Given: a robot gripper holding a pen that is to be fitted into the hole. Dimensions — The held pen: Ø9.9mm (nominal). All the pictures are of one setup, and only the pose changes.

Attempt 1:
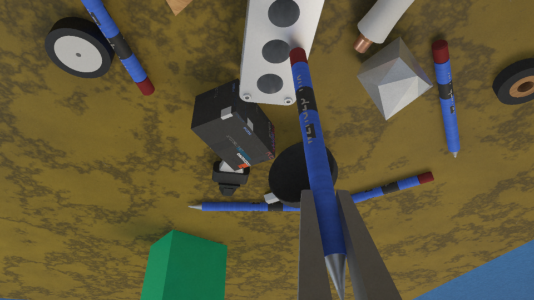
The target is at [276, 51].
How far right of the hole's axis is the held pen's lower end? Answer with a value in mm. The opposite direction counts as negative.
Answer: 12.3

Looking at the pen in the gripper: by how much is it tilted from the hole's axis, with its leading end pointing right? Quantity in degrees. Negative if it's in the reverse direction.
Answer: -2.8

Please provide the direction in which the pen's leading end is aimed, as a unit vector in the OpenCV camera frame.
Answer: [-0.06, -0.79, 0.61]

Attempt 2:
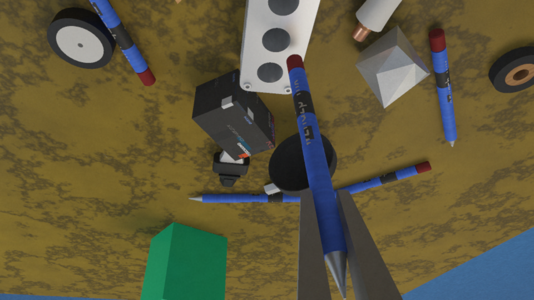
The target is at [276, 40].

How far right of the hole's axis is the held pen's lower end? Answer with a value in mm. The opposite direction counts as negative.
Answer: 9.7

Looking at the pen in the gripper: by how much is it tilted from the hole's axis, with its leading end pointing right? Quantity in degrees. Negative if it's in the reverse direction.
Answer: -3.4

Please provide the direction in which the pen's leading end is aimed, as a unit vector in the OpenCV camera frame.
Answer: [-0.08, -0.75, 0.65]

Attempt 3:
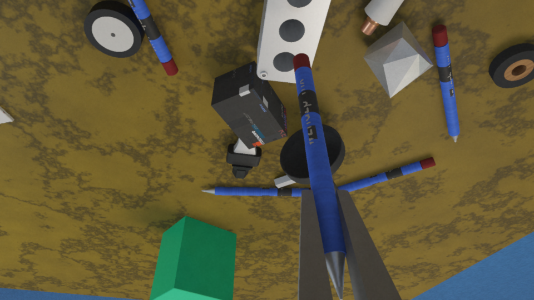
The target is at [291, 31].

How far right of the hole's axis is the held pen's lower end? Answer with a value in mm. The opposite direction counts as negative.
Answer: 4.0

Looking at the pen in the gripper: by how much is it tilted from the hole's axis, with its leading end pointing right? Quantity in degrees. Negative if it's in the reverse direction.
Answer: -2.3

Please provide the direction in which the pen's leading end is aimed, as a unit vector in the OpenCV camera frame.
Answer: [-0.04, -0.76, 0.65]

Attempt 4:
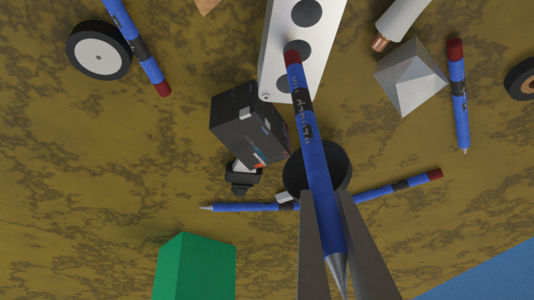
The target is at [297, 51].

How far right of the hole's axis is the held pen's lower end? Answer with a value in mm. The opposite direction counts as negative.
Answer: -3.5

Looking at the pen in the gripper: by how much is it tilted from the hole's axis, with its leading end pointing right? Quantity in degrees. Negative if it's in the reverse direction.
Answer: -3.3

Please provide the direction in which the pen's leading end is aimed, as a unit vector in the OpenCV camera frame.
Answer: [-0.09, -0.78, 0.62]
